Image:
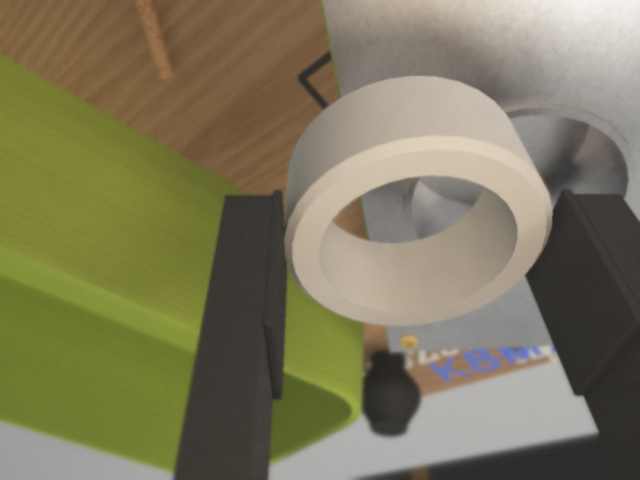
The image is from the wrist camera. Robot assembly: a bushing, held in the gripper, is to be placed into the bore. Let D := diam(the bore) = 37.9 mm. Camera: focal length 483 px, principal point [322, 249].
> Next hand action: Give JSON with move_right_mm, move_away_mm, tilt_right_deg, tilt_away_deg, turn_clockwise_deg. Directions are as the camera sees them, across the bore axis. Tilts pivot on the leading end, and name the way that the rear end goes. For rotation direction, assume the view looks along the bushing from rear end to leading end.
{"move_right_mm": 17.7, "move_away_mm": 17.2, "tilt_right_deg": -6, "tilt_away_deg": -2, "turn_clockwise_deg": 0}

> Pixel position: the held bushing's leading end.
[401, 184]

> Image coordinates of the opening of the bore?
[514, 205]

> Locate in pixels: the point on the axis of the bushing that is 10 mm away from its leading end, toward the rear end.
[410, 226]

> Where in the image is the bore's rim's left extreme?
[413, 224]

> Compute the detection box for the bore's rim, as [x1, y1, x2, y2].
[411, 115, 627, 272]

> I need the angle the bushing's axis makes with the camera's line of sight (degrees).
40

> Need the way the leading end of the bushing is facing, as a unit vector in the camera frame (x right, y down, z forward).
[-0.02, -0.72, 0.69]

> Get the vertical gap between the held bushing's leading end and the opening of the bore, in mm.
8.7

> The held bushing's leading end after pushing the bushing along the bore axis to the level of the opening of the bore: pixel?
[400, 153]

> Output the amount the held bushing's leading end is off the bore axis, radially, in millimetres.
24.7
